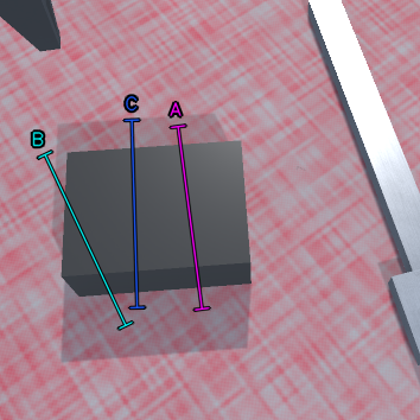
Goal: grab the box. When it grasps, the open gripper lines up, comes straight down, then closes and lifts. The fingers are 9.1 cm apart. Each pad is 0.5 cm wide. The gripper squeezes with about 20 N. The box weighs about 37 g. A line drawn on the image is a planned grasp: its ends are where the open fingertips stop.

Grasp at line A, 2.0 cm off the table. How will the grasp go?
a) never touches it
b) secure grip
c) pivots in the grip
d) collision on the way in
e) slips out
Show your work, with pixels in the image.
Open fingertips: [178, 126] and [201, 308]
Way in: clear.
The fingers overlap it by 1.1 cm from their tips.
Width at the pads: 5.9 cm
Once gripped, the pads press on it about 5° from head-on.
Weight: about 37 g
Center of mass: [160, 218], 1.4 cm horizontally from the middle of where it's gripped
The pads can hold that.
Answer: b
